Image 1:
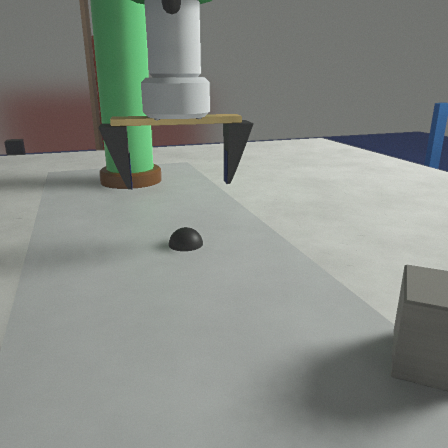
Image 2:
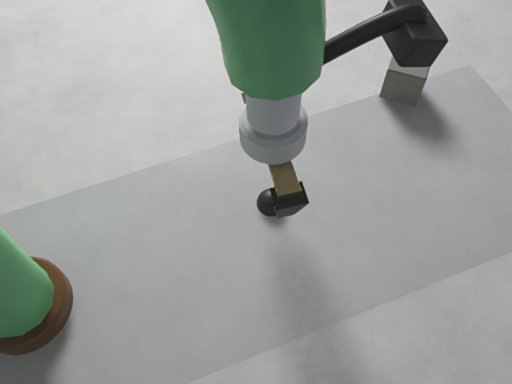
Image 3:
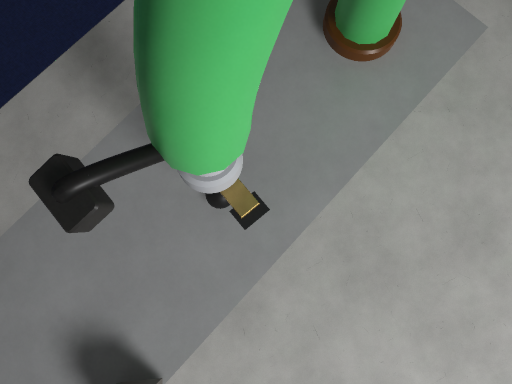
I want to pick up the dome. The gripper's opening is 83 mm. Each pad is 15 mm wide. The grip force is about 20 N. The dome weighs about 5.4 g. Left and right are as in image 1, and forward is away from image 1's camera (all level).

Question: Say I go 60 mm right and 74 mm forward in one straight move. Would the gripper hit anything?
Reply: No
